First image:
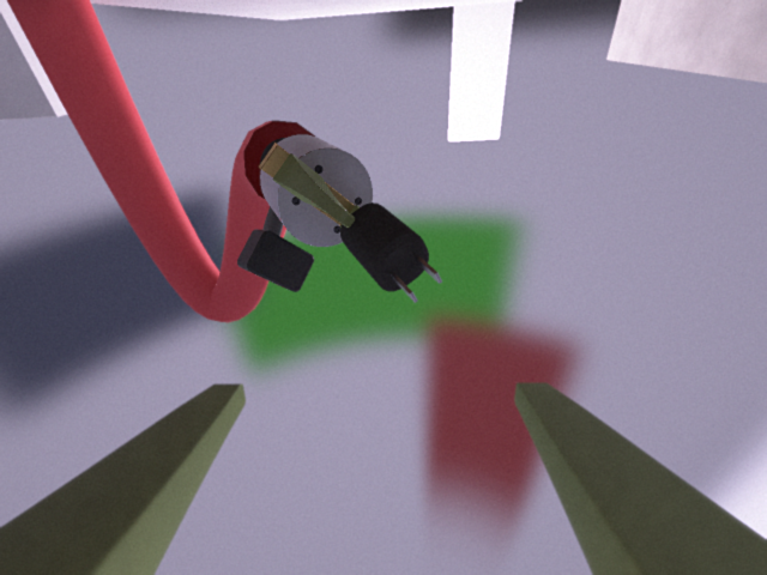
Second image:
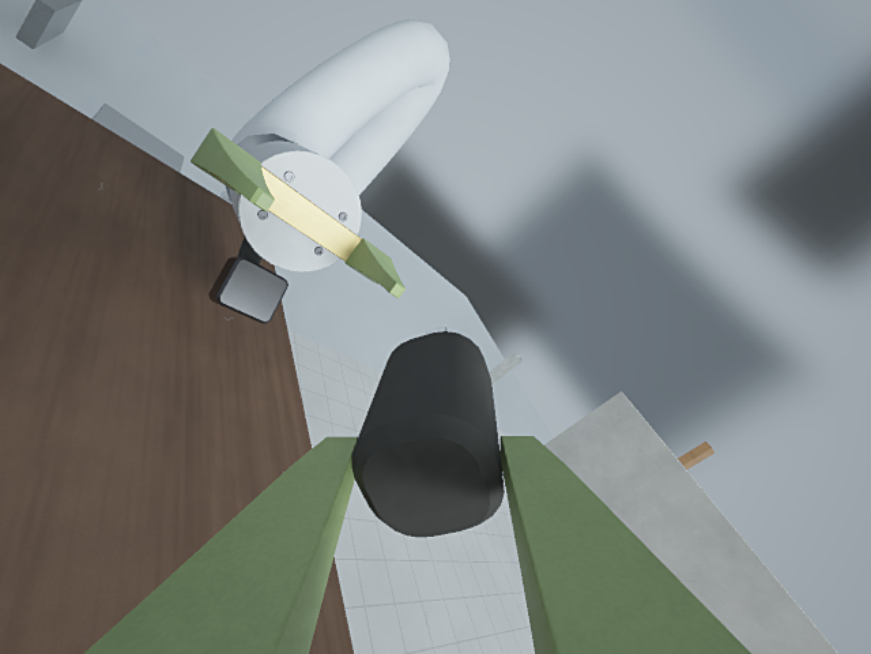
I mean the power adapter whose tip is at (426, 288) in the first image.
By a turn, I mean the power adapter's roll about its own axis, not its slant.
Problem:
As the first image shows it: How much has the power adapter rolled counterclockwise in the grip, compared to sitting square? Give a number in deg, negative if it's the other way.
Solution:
-17
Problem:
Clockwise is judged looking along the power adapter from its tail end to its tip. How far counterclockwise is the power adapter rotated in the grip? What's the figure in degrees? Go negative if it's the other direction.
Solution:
+17
